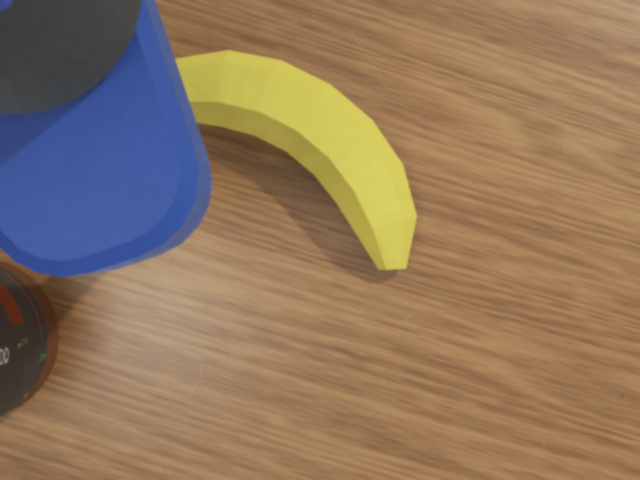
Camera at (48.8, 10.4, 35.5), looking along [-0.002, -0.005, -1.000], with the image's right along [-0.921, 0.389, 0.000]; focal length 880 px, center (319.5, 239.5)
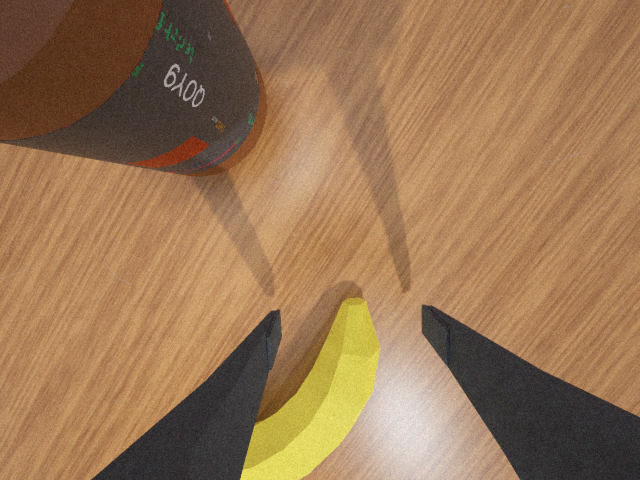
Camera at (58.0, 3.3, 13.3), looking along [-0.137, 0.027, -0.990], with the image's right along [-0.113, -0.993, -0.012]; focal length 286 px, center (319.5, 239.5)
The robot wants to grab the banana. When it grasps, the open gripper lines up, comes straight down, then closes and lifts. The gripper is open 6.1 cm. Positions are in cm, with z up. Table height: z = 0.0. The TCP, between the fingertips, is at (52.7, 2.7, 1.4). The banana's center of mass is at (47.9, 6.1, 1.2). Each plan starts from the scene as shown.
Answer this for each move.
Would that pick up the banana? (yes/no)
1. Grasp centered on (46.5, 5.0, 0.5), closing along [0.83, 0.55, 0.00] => yes
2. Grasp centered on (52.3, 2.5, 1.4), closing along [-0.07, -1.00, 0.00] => no
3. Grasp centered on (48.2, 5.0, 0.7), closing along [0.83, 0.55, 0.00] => yes
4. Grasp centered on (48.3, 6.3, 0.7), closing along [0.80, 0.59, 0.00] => yes
